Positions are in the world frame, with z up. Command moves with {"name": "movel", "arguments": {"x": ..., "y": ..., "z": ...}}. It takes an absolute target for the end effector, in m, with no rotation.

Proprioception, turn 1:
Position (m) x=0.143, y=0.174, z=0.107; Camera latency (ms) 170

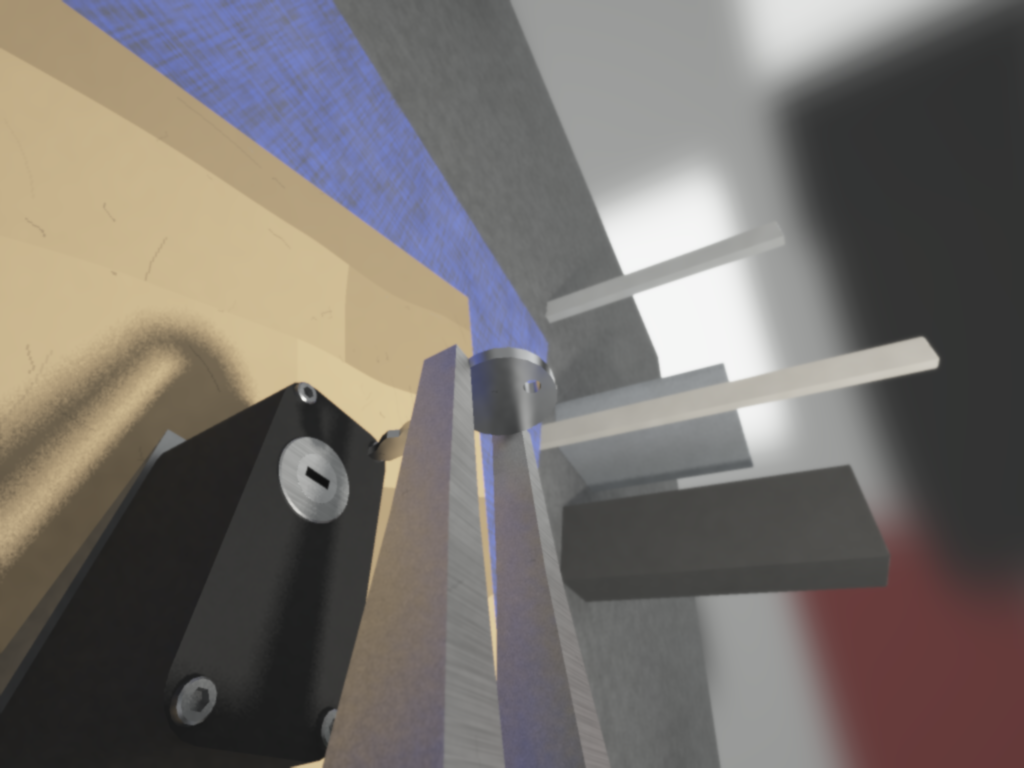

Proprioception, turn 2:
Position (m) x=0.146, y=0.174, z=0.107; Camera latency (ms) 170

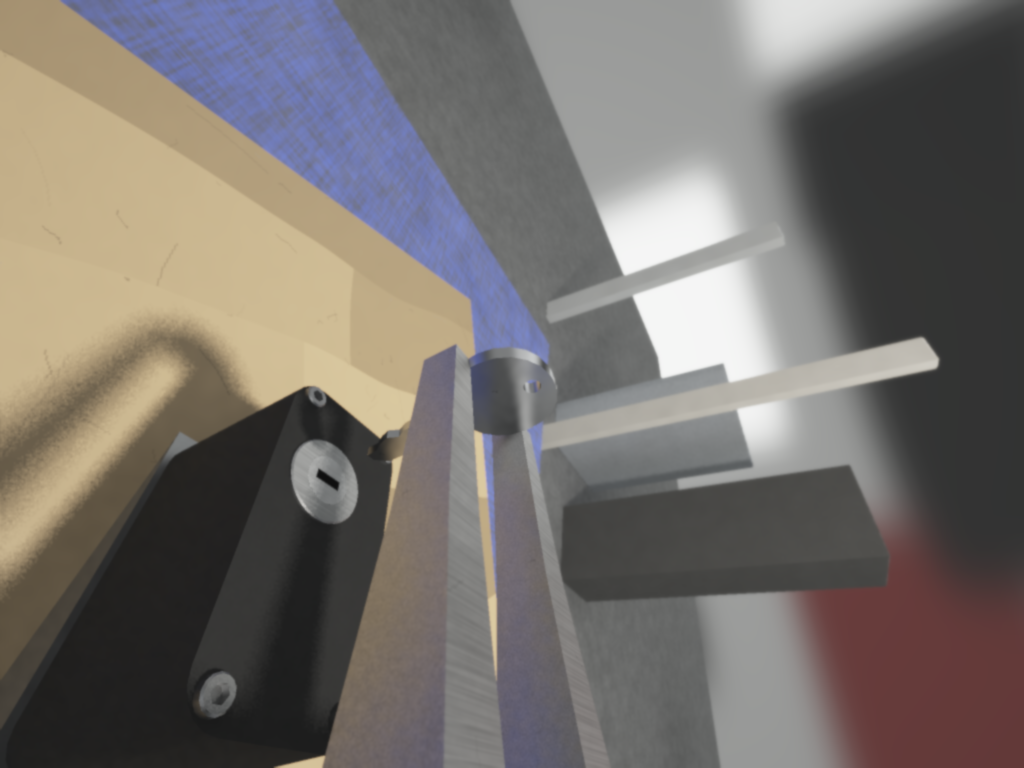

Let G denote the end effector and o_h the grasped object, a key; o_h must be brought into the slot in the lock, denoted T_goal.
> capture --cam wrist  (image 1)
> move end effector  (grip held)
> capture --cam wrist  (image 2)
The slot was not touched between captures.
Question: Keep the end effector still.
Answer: {"name": "movel", "arguments": {"x": 0.146, "y": 0.174, "z": 0.107}}
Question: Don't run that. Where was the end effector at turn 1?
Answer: x=0.143, y=0.174, z=0.107
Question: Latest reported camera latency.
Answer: 170 ms
